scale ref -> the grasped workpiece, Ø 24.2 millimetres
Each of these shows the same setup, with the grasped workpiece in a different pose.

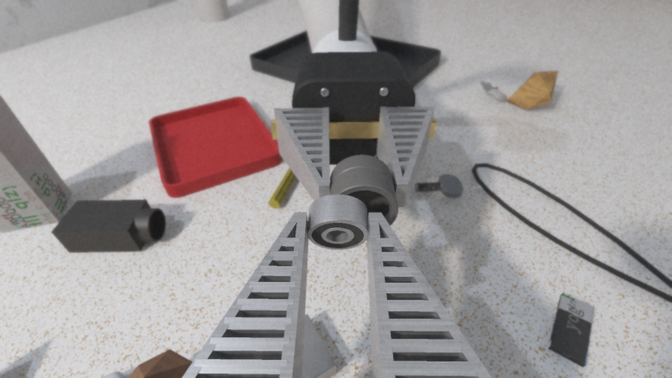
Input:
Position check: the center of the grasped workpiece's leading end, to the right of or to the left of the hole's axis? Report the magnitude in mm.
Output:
10.8 mm left

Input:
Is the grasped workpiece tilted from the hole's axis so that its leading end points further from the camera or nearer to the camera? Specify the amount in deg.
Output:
15 degrees nearer

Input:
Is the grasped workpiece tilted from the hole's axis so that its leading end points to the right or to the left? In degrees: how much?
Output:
1 degree right

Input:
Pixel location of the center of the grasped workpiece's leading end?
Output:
(337, 211)

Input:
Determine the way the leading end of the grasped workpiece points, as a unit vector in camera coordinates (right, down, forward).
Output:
[0.01, -0.79, 0.62]

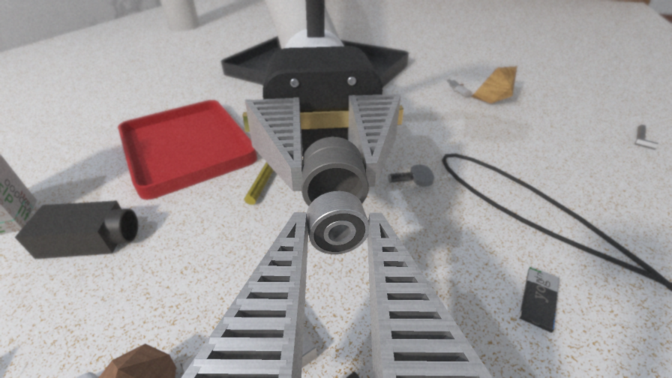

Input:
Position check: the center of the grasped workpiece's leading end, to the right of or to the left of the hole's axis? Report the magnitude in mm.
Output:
1.3 mm left

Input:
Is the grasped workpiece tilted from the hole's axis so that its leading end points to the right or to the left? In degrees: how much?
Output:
6 degrees left

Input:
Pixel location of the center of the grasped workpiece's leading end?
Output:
(334, 214)

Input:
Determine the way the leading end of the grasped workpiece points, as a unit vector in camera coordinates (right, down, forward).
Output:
[-0.17, -0.57, 0.81]

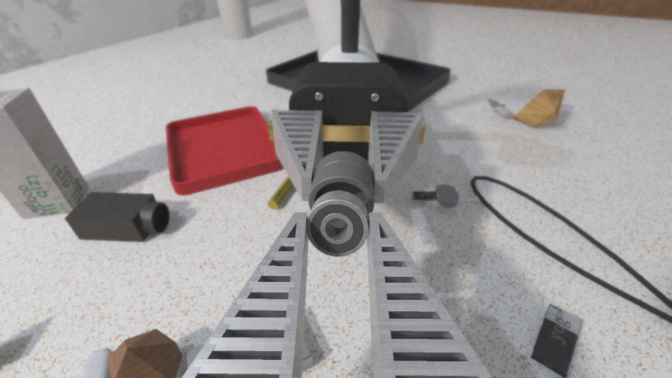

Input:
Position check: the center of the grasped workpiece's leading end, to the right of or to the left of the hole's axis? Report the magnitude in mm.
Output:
0.2 mm left

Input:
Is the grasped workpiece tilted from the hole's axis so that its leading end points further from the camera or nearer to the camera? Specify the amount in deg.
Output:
18 degrees further

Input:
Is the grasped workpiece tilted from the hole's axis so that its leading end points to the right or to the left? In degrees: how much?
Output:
2 degrees right

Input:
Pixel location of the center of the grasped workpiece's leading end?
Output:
(339, 218)

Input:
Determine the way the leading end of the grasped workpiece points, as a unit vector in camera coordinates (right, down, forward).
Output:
[0.09, -0.27, 0.96]

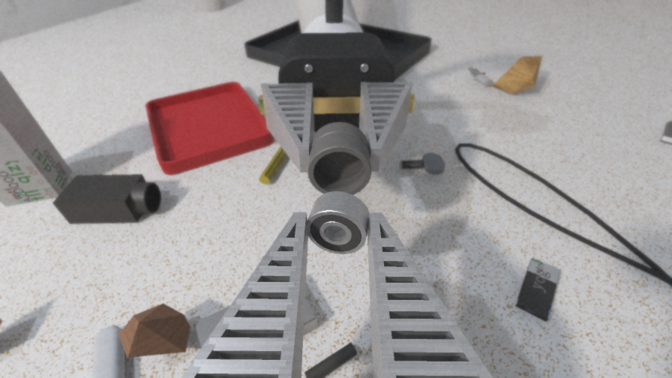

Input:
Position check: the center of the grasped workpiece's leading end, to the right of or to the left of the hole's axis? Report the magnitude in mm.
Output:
0.6 mm right

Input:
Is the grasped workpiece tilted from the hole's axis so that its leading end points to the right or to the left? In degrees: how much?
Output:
11 degrees right

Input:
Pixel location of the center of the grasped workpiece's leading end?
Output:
(341, 213)

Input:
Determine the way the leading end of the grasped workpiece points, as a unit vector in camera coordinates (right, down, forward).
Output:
[0.20, -0.60, 0.77]

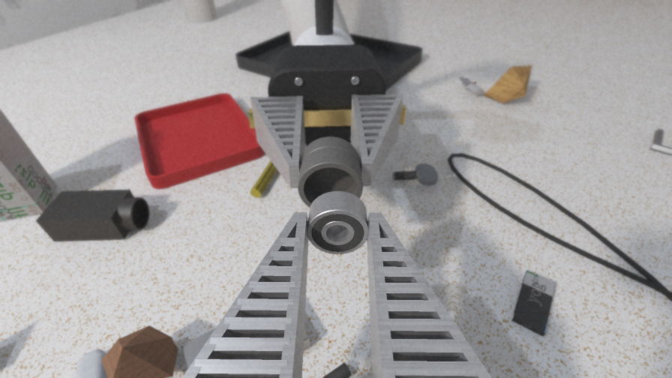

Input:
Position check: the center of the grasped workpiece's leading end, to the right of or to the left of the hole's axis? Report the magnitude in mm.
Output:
3.1 mm right

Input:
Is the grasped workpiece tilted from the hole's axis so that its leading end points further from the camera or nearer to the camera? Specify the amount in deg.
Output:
1 degree further

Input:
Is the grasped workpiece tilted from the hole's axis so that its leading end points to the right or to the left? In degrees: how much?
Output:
1 degree right

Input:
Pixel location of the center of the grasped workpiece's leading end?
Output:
(337, 214)

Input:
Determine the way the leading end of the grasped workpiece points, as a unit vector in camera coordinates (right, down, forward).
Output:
[0.01, -0.58, 0.81]

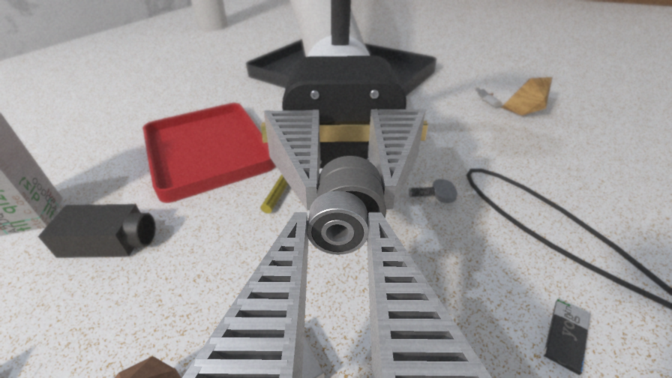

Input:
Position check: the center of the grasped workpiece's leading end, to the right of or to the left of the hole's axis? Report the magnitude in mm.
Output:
5.3 mm left

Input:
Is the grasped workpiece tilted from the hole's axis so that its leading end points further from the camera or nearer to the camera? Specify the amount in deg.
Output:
2 degrees further

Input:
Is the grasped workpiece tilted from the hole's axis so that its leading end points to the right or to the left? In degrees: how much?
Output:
1 degree right

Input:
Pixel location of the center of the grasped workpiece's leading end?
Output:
(338, 214)

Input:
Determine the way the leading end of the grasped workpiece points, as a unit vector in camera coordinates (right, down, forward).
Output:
[0.03, -0.55, 0.83]

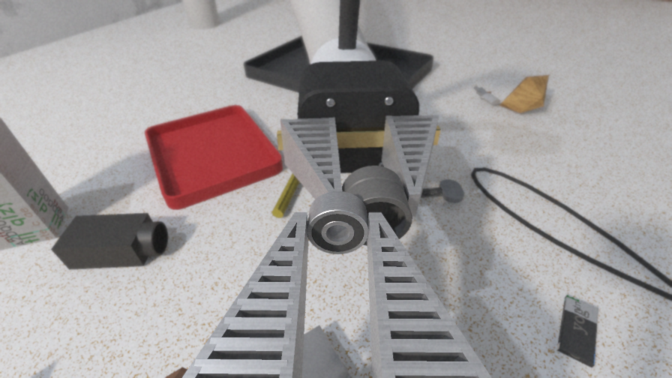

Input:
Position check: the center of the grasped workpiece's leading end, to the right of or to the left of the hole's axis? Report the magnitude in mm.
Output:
16.4 mm left

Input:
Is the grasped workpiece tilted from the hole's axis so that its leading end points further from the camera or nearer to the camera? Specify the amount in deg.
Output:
1 degree further

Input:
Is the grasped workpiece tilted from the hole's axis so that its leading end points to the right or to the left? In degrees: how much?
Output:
2 degrees right

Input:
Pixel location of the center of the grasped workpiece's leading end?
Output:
(337, 214)

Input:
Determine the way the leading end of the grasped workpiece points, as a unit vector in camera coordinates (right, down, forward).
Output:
[0.01, -0.58, 0.81]

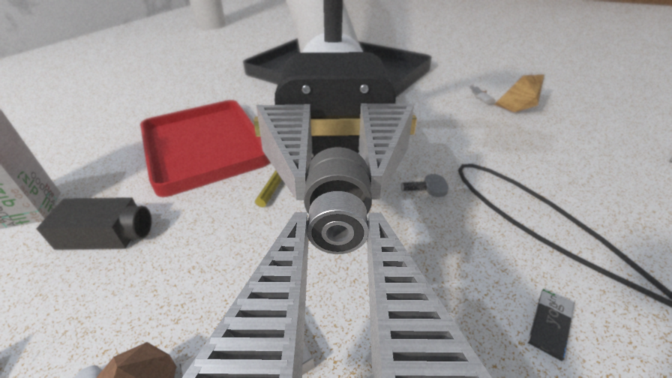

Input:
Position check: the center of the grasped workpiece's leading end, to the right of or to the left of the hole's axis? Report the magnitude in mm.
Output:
0.0 mm

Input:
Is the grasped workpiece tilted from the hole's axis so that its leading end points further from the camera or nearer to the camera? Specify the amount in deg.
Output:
0 degrees

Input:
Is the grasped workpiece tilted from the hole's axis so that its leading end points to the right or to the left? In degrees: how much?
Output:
0 degrees

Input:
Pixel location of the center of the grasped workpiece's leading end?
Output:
(337, 214)

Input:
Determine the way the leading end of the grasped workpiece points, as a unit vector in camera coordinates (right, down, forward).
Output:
[0.01, -0.58, 0.81]
